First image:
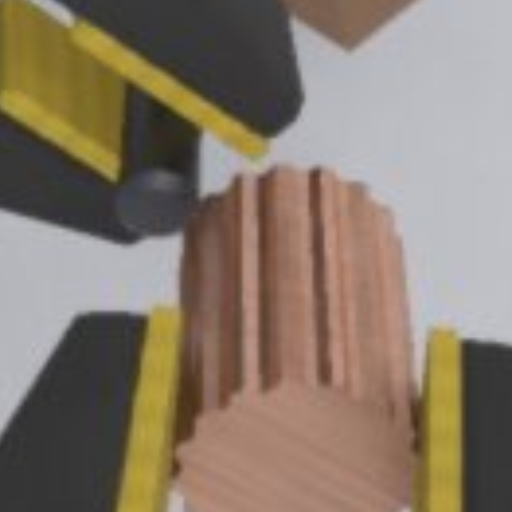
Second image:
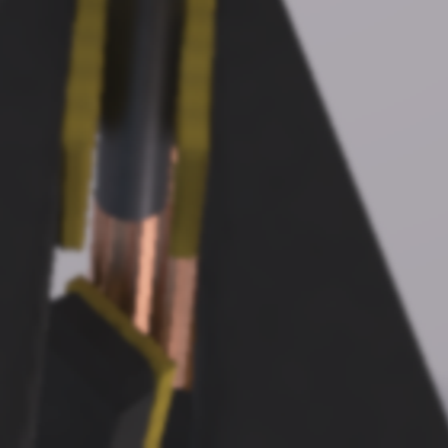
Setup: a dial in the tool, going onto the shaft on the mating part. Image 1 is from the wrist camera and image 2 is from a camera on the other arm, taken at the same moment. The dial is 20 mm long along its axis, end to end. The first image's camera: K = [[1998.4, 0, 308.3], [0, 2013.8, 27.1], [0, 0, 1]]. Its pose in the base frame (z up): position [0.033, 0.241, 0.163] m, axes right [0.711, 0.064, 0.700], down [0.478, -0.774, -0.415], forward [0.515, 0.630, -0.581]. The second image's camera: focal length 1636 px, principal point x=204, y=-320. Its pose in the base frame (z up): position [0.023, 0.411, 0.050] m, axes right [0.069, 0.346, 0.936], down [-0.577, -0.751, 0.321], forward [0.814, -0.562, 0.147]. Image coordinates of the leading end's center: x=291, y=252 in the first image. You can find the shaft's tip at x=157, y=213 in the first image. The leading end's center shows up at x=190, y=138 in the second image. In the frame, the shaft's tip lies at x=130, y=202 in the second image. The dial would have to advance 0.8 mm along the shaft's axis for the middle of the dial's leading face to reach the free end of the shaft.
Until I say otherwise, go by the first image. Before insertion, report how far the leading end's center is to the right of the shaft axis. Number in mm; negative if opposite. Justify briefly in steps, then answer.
Leading end at x=291, y=252, shaft at x=157, y=213
Gap along the axis ≈ 0.8 mm
Pushed straight on, it lands at x=290, y=244
Its miss has a component of 133.9 px to the right
Scale that way ≈ 15.28 px/mm
Offset = 133.9 / 15.28 = 8.8 mm
Answer: 8.8

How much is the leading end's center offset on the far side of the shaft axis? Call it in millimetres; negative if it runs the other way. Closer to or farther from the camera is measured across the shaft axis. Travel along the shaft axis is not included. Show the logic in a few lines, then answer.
The first image: leading end at x=291, y=252, shaft at x=157, y=213
The second image: leading end at x=190, y=138, shaft at x=130, y=202
Let g be the gap along the axis, d the offset away from the first image's camera, and s the offset to the right in the first image
s ≈ 8.8 mm
In the first image it looks 2.1 mm out along the axis: 0.62 g + 0.78 d - 0.04 s = 2.1
In the second image it looks -5.1 mm out along the axis: 0.71 g - 0.49 d - 0.51 s = -5.1
Solving: g = 0.8 mm, d = 2.5 mm
Answer: 2.5

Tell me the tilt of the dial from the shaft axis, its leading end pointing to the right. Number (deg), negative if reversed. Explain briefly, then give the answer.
Leading end at x=291, y=252
10 mm back along its center line: x=294, y=357
If it were straight, that would be at x=294, y=357
The difference has a component of 0.6 px to the right
At about 16.28 px/mm, that's 0.6 / 16.28 = 0.0 mm
Its back end leans asin(0.0 / 10) = 0° that way
Answer: 0
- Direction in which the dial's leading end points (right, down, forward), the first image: [-0.03, -0.55, 0.84]
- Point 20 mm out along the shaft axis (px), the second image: x=115, y=391
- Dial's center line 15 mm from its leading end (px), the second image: x=177, y=277
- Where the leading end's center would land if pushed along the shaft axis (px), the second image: x=191, y=130
